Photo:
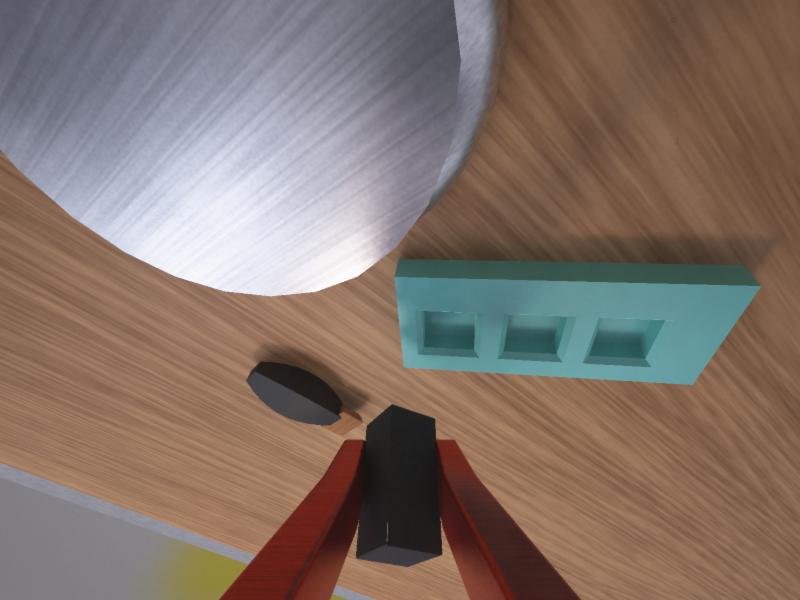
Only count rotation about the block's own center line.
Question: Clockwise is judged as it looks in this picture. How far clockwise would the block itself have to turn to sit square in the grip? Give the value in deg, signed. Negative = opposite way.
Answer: -32
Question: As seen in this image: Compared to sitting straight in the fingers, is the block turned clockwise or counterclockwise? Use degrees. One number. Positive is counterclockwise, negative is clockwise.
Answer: -32
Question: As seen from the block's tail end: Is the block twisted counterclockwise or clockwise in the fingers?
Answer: clockwise
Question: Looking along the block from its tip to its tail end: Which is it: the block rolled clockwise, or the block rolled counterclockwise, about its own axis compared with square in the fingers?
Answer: counterclockwise
